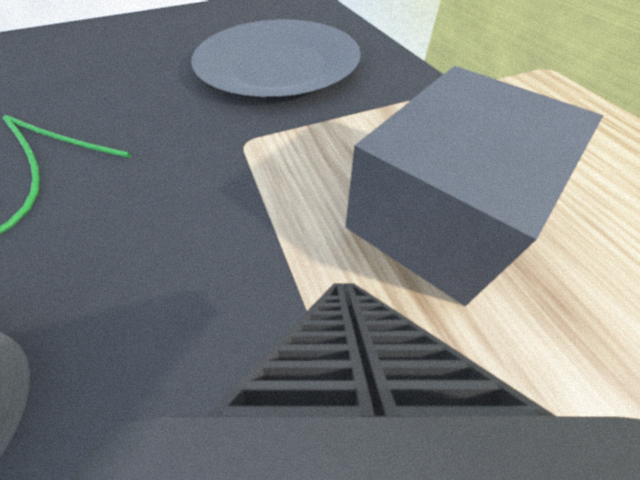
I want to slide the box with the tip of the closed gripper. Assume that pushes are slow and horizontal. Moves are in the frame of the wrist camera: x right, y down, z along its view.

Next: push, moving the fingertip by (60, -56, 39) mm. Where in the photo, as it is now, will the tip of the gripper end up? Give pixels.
(442, 186)

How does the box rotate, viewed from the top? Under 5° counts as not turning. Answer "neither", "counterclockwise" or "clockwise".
neither

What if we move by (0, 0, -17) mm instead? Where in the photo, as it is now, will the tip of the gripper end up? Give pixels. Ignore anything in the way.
(347, 306)

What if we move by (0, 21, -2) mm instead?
(343, 347)
